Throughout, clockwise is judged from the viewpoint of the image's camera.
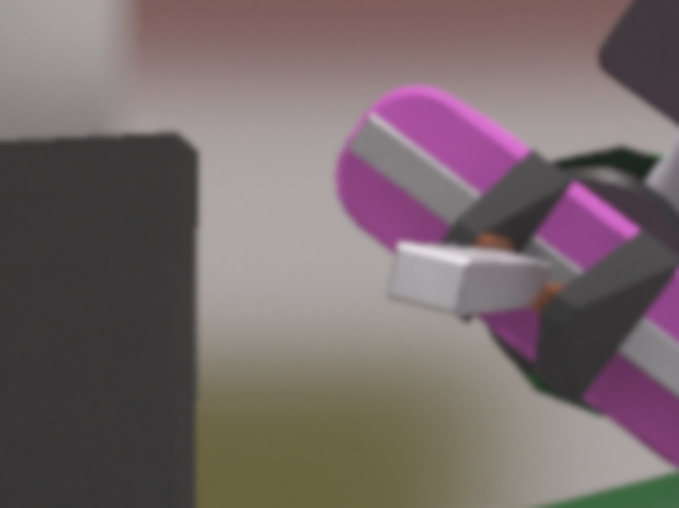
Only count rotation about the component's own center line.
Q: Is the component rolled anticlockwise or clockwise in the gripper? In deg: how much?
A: Anticlockwise, 23°
